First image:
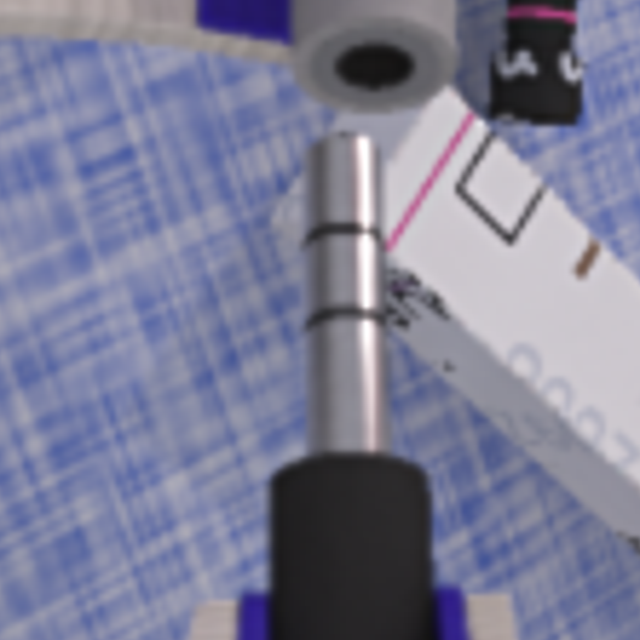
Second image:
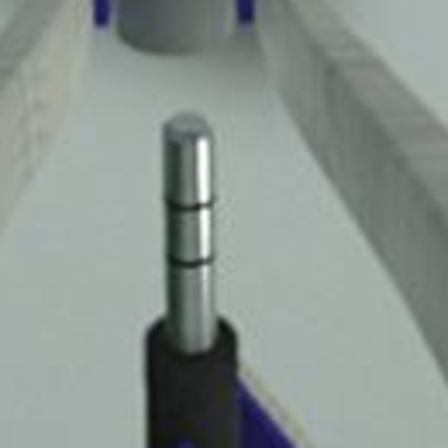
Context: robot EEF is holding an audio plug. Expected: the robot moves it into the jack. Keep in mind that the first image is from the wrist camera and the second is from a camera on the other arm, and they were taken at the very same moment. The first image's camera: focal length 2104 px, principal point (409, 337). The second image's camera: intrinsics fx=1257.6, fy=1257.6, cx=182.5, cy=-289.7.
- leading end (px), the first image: (341, 148)
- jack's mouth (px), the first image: (374, 66)
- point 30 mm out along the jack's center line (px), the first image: (384, 381)
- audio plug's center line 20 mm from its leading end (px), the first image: (346, 366)
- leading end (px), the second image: (187, 120)
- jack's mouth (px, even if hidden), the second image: (174, 28)
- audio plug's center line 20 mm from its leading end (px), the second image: (189, 269)
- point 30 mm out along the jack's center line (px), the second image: (178, 250)
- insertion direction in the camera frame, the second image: [-0.01, -0.98, -0.22]
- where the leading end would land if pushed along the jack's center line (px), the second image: (186, 42)
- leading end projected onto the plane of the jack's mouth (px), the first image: (339, 47)
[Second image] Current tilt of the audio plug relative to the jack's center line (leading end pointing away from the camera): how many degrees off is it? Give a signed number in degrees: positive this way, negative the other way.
0
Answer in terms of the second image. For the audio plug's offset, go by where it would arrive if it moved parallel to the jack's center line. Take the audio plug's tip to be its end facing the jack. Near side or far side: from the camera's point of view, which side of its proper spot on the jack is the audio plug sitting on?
Near side
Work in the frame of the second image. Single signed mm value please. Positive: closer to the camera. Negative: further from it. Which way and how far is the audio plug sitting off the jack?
3.7
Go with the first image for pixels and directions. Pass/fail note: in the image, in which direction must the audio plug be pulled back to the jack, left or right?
Right
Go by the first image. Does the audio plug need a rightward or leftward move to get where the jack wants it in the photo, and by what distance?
Rightward, 2.9 mm
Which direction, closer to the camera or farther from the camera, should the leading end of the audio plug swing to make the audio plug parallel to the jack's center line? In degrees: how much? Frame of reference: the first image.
0 degrees
